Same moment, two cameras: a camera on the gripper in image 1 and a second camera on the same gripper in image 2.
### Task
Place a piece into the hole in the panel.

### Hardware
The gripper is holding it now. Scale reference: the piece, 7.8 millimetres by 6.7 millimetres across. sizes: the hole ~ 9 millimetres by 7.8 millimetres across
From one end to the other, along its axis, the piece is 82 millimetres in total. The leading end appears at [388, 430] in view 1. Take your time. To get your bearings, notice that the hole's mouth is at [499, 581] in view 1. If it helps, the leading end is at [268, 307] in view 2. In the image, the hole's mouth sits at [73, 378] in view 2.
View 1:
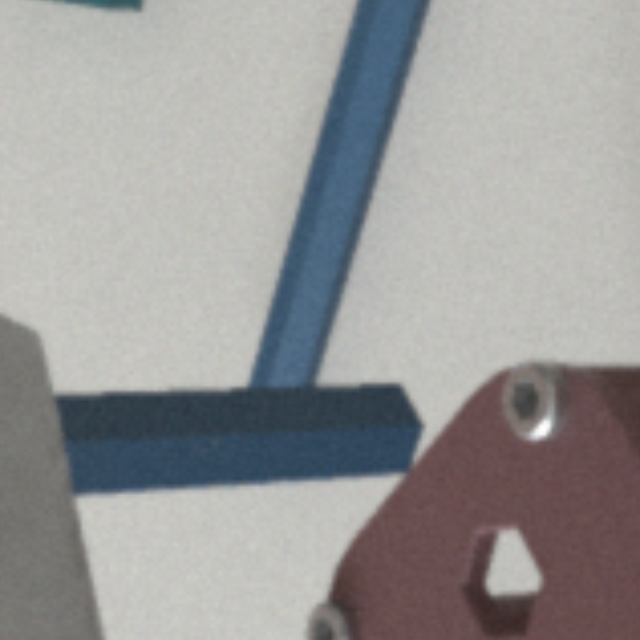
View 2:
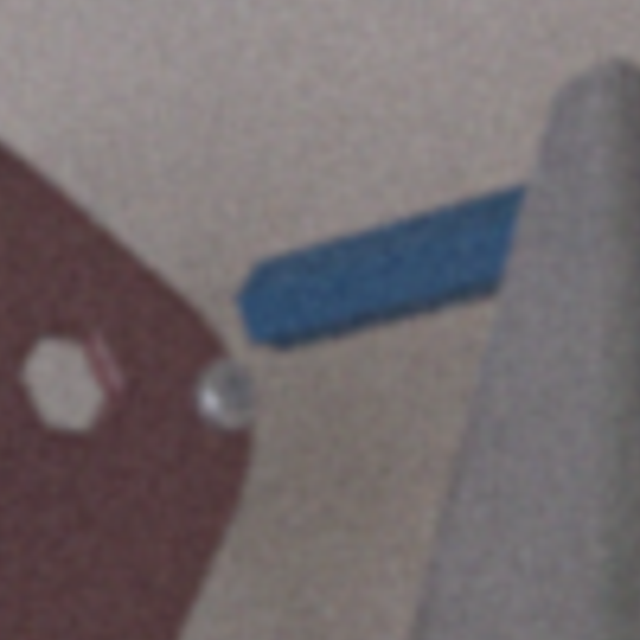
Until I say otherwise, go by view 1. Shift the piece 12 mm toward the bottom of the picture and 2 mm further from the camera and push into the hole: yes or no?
No. Tilt the piece's rear end 10° further from the camera, pivoting on its leading end. Then make that move, and guide it straight in.
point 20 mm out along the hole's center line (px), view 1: [284, 597]
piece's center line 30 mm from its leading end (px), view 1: [76, 445]
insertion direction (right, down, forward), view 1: [0.90, -0.02, 0.44]
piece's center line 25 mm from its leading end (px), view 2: [487, 246]
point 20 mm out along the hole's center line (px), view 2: [226, 289]
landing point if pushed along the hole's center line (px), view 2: [186, 353]
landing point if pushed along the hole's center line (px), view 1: [504, 426]

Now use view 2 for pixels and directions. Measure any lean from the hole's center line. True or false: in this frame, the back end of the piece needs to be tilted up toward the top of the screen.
True

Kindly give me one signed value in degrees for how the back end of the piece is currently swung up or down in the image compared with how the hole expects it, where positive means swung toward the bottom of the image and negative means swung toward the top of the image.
+10°
